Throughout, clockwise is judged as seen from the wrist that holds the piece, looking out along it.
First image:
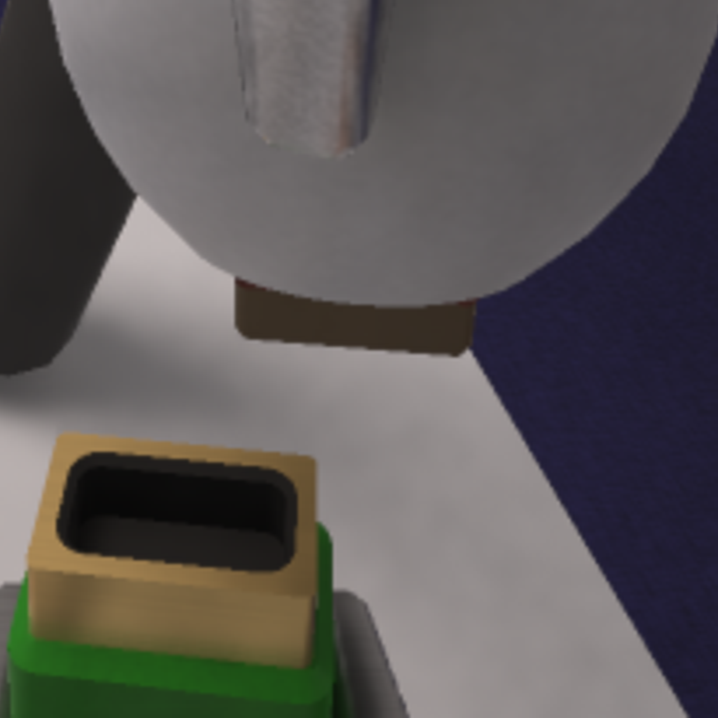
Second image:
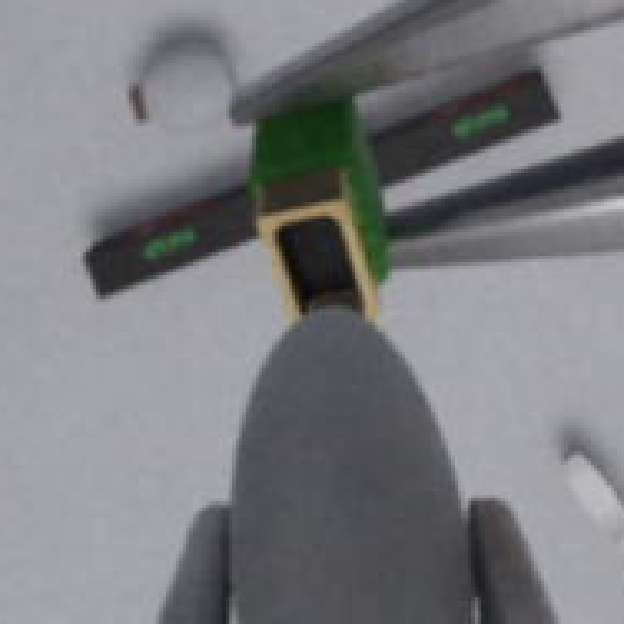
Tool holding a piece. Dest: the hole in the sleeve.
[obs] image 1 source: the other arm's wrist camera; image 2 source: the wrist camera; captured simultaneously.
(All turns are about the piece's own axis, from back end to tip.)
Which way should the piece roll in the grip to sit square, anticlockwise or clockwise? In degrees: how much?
Clockwise, 13°
